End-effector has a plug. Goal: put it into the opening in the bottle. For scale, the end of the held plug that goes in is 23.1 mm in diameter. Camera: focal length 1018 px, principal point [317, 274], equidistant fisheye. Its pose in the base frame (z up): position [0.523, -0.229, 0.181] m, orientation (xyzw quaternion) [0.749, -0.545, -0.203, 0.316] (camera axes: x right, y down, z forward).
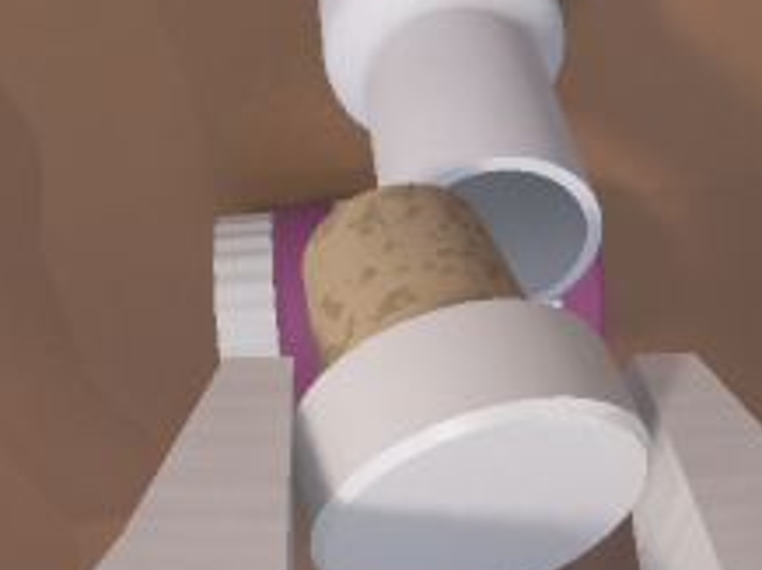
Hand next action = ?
Tilt the plug's tail end 9° to the left and 2° nearer to the camera, pivoting on its leading end. Move the plug 1.2 cm to the right and 1.0 cm further from the camera. Then slide it straight in.
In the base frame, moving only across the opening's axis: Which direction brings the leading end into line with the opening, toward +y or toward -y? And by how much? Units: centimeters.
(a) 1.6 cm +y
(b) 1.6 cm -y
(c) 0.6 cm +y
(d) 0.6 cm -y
b
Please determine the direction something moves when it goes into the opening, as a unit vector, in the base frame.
[0.00, 0.00, -1.00]
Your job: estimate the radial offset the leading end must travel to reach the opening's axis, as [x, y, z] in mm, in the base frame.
[-2.5, -15.7, 0.0]
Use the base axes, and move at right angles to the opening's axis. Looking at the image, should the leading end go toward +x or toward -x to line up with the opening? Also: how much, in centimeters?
0.2 cm -x
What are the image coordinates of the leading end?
[394, 256]
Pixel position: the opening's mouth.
[495, 243]
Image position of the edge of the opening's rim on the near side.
[484, 172]
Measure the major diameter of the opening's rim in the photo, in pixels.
186
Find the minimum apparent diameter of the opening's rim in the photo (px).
135
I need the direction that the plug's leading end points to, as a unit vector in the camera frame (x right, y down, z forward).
[-0.19, -0.68, 0.70]
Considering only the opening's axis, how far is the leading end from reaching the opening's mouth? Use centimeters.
1.0 cm
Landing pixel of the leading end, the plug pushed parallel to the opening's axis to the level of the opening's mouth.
[386, 200]
